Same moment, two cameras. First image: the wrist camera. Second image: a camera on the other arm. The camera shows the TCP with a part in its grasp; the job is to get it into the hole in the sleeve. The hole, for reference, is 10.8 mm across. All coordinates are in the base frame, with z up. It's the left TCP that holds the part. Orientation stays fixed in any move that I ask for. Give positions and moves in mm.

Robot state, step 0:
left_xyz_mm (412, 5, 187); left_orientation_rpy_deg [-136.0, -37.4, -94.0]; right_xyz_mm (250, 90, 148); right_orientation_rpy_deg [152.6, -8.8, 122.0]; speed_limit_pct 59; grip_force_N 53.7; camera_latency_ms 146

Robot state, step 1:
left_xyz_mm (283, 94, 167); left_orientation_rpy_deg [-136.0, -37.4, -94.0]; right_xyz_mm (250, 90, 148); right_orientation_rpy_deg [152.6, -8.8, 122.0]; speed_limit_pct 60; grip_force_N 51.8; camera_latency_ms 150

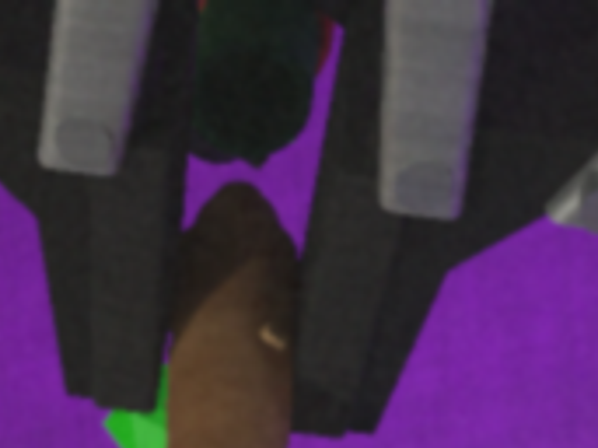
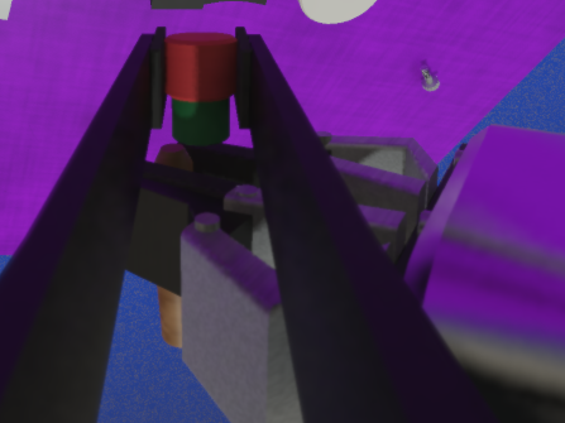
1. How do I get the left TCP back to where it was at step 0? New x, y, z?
(412, 5, 187)

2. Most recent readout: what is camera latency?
150 ms

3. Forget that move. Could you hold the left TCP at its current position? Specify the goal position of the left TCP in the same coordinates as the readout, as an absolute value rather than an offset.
(283, 94, 167)
